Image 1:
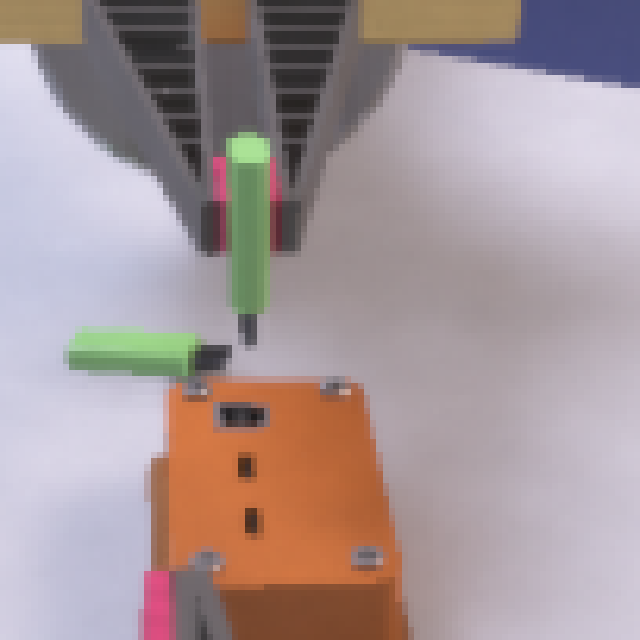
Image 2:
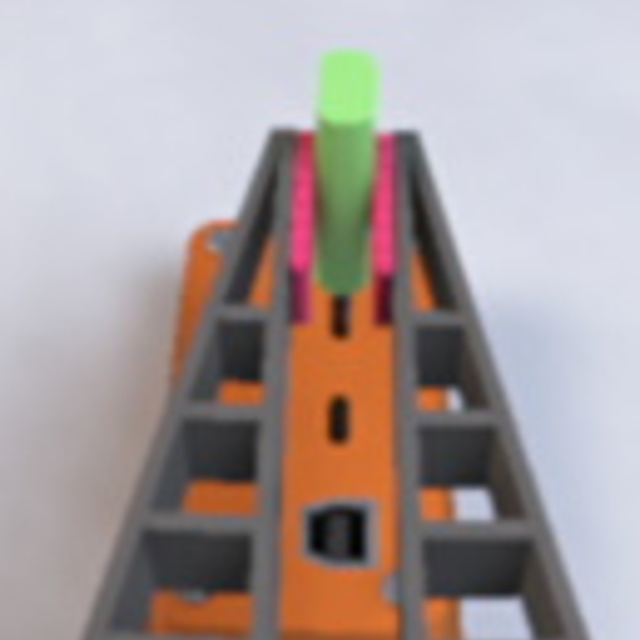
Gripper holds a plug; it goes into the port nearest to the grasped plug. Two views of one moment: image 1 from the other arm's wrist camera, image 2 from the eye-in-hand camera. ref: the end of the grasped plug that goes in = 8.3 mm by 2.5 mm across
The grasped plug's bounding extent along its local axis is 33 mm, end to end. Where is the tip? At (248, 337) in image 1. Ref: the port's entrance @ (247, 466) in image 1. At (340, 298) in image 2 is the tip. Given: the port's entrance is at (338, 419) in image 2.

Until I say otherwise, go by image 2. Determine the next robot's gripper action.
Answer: It's lined up and straight, so slide it straight in.
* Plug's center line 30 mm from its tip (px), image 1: (249, 168)
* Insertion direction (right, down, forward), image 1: [-0.02, 0.89, 0.45]
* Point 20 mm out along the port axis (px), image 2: (340, 323)
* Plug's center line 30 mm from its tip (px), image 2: (345, 109)
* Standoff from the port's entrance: 25 mm
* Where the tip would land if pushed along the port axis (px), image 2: (338, 419)
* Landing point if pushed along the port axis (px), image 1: (247, 466)
